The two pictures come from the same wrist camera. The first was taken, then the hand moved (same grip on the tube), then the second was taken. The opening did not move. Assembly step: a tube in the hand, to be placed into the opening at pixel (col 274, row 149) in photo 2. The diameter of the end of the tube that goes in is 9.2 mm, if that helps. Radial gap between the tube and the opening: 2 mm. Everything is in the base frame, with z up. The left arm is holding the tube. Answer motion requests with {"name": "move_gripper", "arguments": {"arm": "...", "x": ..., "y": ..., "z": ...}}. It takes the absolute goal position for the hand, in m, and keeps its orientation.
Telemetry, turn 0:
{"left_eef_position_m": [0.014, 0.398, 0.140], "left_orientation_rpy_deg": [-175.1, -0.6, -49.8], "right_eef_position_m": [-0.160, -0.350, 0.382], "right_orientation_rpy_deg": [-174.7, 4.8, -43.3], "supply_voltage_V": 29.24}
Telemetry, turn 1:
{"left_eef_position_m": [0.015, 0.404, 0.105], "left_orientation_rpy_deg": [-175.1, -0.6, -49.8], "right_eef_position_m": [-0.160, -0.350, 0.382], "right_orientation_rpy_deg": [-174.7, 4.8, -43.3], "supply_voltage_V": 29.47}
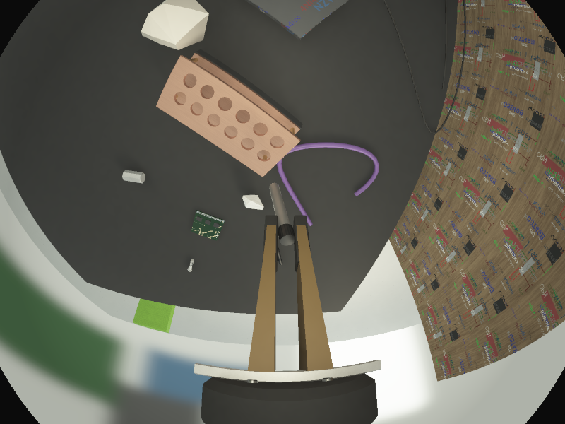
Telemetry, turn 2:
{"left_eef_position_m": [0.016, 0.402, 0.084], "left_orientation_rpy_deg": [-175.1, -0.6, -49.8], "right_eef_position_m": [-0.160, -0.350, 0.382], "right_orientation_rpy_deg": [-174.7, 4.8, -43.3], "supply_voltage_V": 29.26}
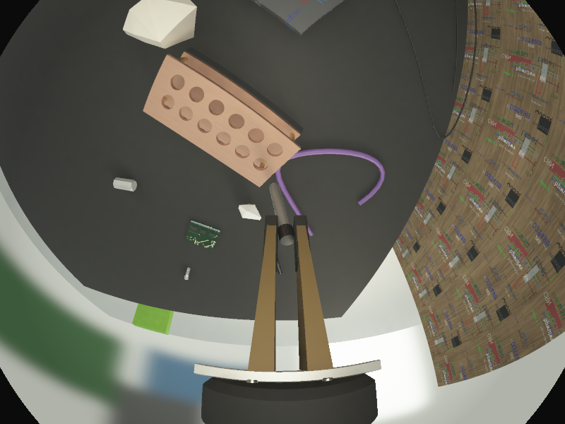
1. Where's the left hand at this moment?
[0.016, 0.402, 0.084]

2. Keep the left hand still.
{"name": "move_gripper", "arguments": {"arm": "left", "x": 0.016, "y": 0.402, "z": 0.084}}
